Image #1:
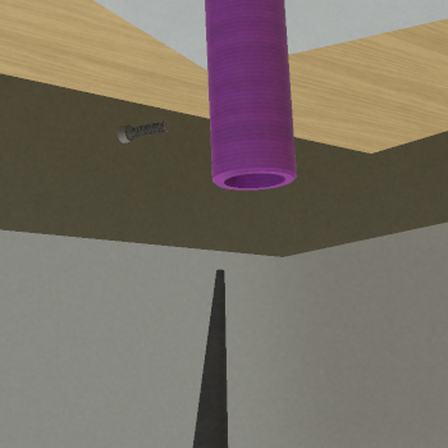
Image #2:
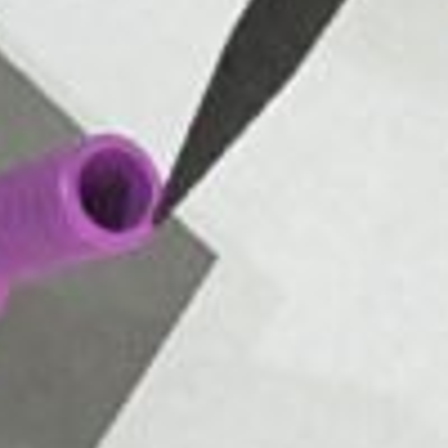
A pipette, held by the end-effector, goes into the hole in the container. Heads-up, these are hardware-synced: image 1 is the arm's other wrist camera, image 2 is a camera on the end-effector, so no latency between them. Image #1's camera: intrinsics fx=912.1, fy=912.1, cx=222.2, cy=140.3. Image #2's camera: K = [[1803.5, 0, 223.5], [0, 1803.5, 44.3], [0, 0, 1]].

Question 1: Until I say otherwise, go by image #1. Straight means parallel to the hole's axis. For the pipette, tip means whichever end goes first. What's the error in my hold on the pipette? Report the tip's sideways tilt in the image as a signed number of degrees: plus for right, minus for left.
5°
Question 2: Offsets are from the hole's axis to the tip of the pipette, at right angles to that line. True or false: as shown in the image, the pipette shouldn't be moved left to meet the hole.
True
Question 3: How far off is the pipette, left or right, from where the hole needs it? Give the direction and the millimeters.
5 mm left
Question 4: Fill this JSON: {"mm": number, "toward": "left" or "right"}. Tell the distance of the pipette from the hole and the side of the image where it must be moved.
{"mm": 5, "toward": "right"}
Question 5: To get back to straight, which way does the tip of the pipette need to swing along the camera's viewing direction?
Toward the camera
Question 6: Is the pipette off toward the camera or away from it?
away
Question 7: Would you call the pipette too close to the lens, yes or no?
No
